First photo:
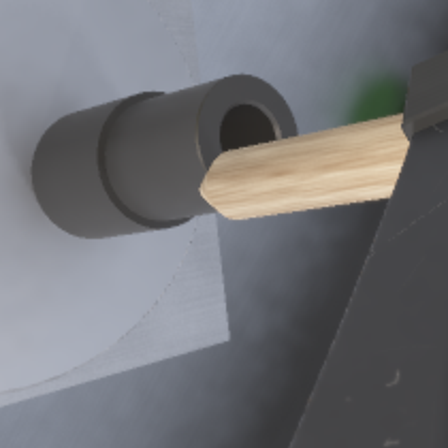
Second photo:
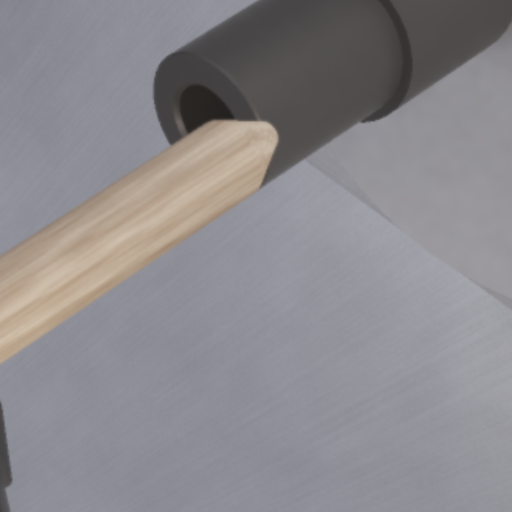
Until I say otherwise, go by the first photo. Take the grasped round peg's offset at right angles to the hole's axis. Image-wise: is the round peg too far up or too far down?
Too far down
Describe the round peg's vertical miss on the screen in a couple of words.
Too far down
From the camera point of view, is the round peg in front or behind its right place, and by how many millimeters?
In front, 15.6 mm
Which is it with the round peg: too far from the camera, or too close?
Too close to the camera, 15.6 mm.
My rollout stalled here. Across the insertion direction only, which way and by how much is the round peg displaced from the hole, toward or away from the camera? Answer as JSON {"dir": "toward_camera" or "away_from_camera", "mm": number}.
{"dir": "toward_camera", "mm": 15.6}
